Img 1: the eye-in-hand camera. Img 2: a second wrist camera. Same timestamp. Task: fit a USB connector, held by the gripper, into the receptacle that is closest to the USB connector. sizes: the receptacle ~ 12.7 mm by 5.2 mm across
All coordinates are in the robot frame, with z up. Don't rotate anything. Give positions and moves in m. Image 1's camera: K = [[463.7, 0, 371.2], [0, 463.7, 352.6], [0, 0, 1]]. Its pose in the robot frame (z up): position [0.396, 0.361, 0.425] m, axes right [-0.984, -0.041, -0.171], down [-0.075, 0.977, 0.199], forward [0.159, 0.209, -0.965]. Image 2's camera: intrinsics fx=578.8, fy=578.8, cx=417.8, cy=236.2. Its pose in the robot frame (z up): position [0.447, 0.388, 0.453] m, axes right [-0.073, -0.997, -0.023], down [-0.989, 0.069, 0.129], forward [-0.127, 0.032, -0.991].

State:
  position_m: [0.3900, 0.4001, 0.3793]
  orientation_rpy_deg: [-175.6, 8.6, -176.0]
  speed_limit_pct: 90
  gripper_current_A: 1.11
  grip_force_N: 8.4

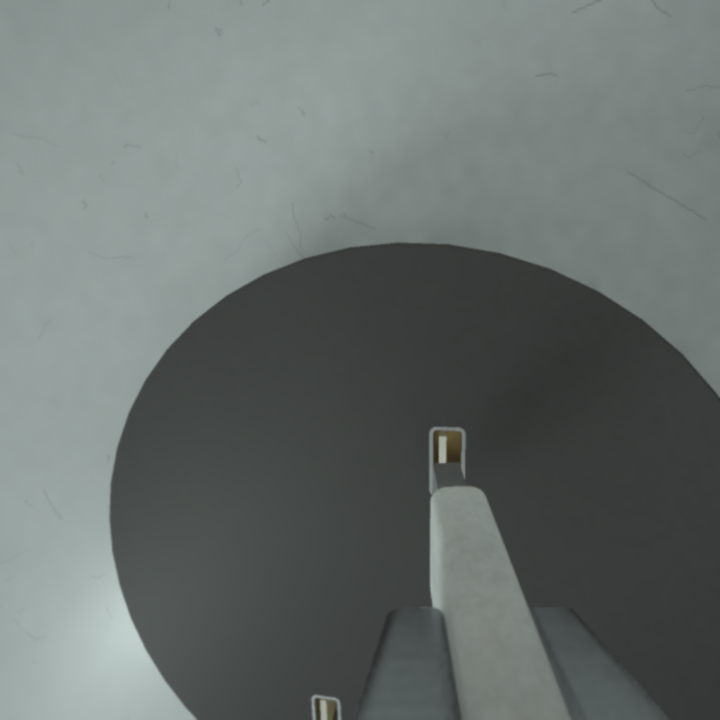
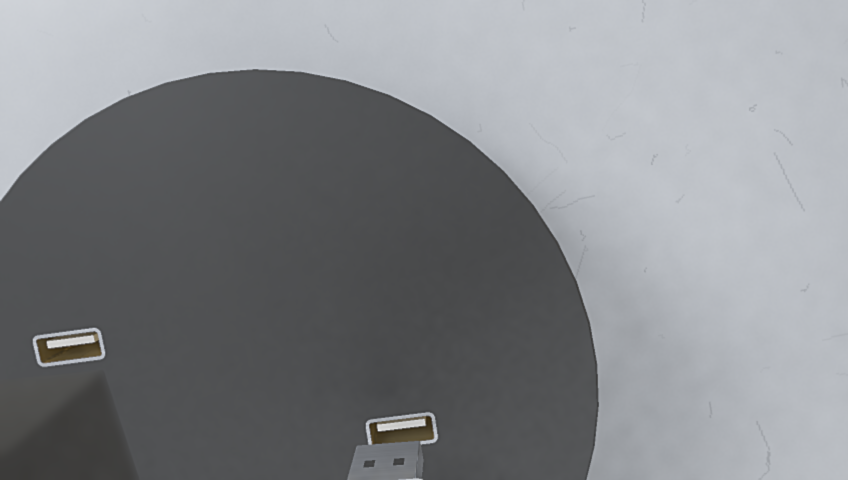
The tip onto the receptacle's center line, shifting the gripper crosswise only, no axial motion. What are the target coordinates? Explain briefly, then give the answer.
Now at [0.3900, 0.4001, 0.3793]
Move by [-0.0001, -0.0017, 0.0000]
x: 0.3900 - 0.0001 = 0.3899
y: 0.4001 - 0.0017 = 0.3984
z: 0.3793 + 0.0000 = 0.3793
Answer: [0.3899, 0.3984, 0.3793]
